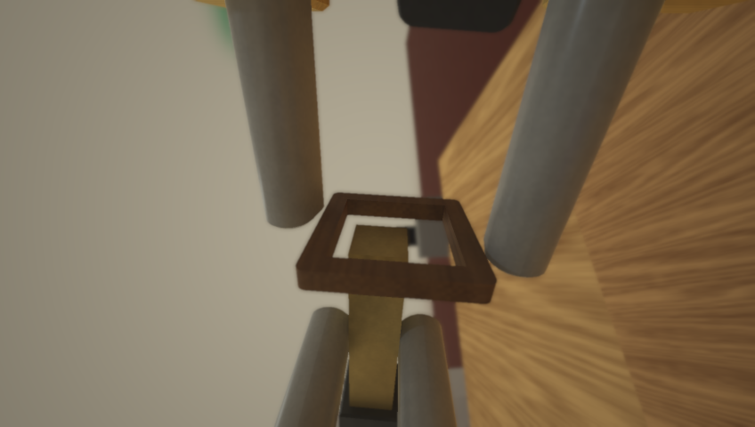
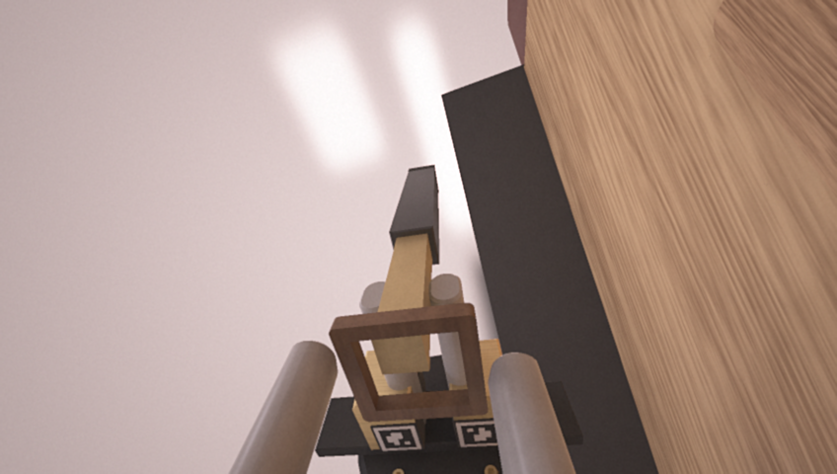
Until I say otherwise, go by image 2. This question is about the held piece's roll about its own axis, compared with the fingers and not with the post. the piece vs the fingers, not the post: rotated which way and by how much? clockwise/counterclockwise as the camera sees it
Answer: counterclockwise, 12.3°

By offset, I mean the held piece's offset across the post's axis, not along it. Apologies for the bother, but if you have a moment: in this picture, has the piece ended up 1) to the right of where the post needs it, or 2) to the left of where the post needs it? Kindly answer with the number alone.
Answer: 1

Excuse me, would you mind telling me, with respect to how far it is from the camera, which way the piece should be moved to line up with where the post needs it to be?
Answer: Nearer the camera

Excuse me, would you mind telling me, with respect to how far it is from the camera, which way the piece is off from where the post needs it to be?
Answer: Too far from the camera

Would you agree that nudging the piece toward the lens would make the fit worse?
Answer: No
